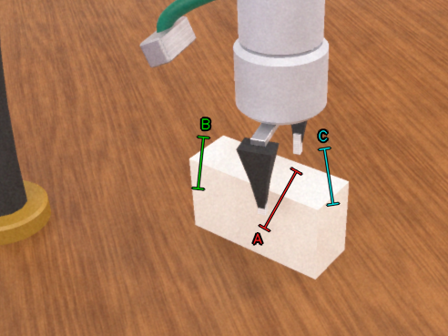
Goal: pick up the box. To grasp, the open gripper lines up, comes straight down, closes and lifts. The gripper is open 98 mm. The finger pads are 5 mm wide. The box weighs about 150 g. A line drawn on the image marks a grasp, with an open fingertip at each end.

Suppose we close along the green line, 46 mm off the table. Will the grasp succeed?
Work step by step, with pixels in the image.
Open fingertips: (203, 137) and (198, 188)
Way in: a finger hits the box at (198, 162).
Answer: No
